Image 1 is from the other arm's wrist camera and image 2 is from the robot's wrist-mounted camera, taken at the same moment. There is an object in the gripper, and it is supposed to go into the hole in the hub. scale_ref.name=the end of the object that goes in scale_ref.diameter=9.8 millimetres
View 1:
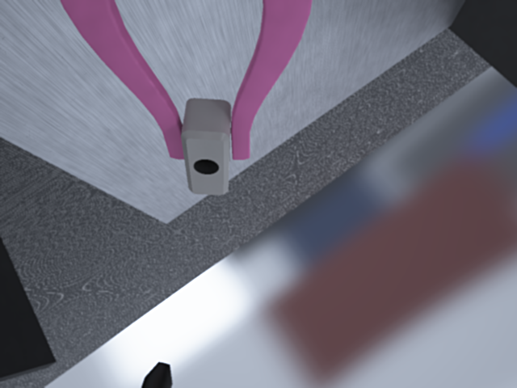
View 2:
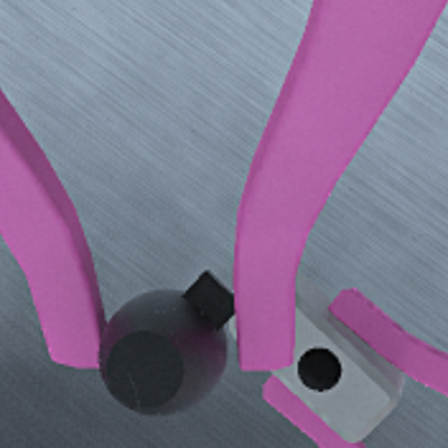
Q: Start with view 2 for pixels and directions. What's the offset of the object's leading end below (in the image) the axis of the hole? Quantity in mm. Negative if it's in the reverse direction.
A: -23.6
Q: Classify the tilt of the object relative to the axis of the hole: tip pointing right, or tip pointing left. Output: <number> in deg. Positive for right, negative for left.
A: -10
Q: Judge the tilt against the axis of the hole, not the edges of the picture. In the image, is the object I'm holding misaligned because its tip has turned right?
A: No
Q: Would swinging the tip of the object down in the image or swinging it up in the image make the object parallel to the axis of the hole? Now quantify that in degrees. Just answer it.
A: up, 7 deg
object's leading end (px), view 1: [164, 363]
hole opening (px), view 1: [206, 167]
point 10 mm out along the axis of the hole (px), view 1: [204, 187]
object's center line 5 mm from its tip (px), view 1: [159, 379]
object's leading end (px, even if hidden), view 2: [190, 329]
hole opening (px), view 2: [319, 369]
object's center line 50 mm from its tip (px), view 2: [146, 368]
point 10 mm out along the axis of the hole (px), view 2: [312, 380]
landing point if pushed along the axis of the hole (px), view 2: [273, 263]
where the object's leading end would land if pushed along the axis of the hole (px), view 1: [185, 197]
